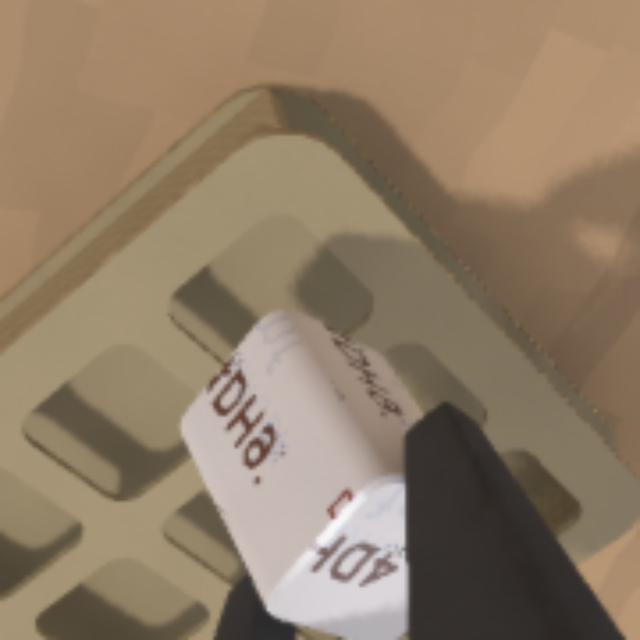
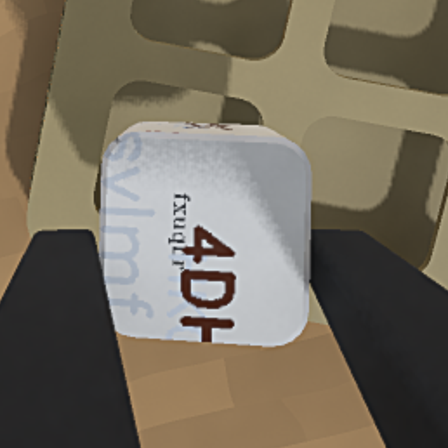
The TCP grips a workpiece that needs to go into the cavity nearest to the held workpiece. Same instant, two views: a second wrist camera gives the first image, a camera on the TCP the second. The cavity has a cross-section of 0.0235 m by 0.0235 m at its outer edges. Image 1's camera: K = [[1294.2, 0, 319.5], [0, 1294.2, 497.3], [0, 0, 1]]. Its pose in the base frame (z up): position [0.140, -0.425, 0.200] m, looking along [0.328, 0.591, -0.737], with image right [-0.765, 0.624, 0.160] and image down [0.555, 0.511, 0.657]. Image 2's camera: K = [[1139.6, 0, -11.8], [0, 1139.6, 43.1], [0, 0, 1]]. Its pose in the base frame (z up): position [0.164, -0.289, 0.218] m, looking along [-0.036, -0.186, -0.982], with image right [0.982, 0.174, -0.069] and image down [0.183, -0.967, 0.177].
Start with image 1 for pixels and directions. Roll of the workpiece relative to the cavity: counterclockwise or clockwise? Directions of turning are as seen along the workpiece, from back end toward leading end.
counterclockwise

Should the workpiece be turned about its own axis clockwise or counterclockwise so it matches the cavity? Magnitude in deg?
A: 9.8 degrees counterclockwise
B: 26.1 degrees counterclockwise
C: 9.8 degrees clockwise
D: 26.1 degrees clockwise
C

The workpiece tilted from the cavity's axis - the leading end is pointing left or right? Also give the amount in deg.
left, 12.2 degrees

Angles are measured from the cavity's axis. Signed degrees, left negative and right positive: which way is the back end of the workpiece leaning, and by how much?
+12.2°

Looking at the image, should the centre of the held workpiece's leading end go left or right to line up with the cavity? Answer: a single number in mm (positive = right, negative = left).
1.3

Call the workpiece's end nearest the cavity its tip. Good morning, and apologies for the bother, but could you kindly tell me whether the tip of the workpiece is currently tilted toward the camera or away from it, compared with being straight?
Toward

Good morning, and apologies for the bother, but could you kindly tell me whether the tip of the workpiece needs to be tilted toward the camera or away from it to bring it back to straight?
Away
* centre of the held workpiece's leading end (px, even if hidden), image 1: (283, 395)
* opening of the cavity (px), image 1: (272, 307)
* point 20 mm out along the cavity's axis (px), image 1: (293, 391)
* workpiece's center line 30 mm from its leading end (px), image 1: (376, 551)
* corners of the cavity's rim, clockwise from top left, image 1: (154, 308), (282, 201), (386, 307), (264, 401)
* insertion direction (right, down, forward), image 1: [-0.16, -0.66, 0.74]
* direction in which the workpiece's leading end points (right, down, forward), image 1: [-0.38, -0.66, 0.65]
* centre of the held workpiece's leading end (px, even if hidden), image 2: (200, 205)
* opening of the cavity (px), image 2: (177, 162)
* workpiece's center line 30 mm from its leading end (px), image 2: (203, 234)
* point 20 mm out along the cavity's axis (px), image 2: (191, 203)
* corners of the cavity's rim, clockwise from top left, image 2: (117, 75), (269, 104), (236, 247), (88, 219)
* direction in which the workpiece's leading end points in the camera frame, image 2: [0.17, 0.03, 0.98]
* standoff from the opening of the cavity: 19.6 mm
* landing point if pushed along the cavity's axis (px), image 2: (185, 165)
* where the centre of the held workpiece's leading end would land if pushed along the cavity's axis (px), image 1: (264, 312)
